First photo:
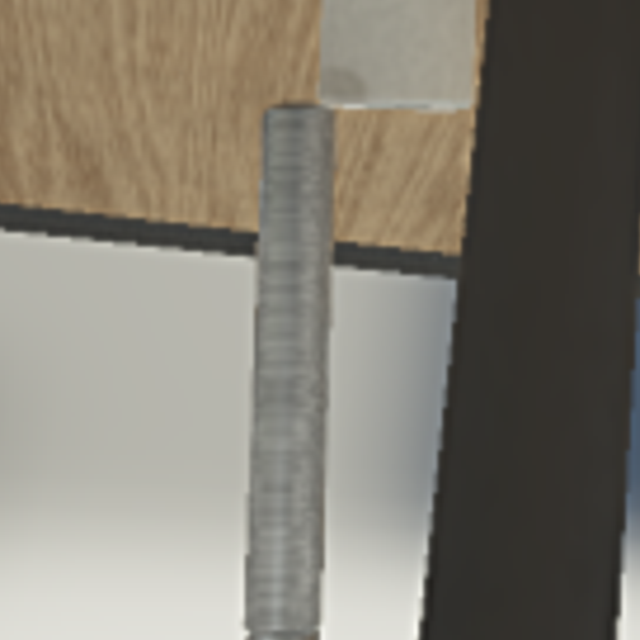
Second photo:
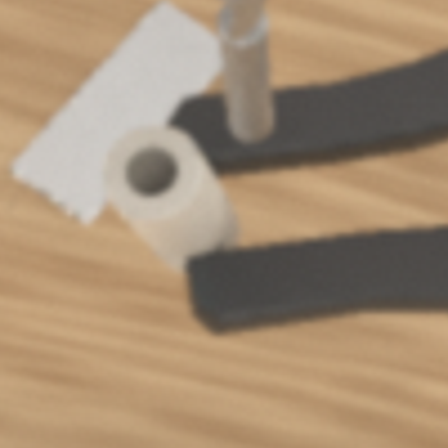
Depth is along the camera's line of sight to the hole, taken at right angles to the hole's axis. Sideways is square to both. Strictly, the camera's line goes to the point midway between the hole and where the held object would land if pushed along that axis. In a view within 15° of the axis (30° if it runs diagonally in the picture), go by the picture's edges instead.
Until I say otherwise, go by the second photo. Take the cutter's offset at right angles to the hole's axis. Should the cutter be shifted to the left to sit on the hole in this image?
Yes
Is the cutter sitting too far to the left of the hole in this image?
No
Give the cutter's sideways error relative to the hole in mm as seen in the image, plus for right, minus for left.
+10.2 mm
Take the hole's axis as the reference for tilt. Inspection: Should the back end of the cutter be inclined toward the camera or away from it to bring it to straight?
The back end should be inclined 4.6° away from the camera.
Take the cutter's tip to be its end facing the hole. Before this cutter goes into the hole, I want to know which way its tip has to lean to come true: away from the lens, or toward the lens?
Toward the lens
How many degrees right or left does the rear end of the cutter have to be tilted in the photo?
5.3° left.
